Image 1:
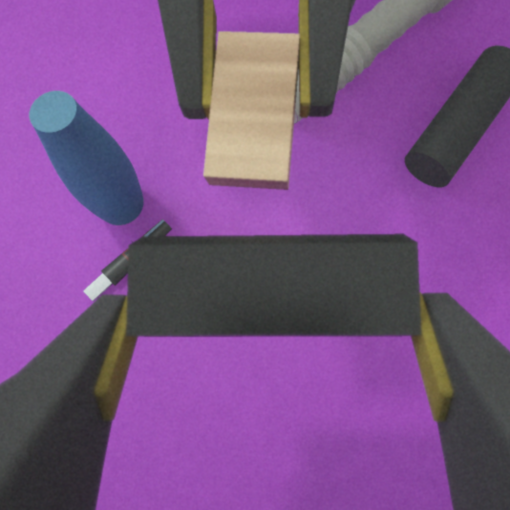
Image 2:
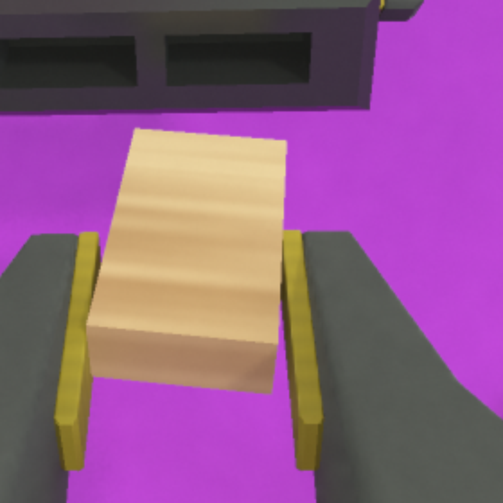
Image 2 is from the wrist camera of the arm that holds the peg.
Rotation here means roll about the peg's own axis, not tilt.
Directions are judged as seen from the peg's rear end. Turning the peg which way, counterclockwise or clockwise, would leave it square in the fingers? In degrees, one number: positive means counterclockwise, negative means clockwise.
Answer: +3
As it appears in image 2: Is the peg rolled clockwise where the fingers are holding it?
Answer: Yes
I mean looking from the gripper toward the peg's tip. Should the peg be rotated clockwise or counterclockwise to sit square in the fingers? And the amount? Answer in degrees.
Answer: Counterclockwise, 3°
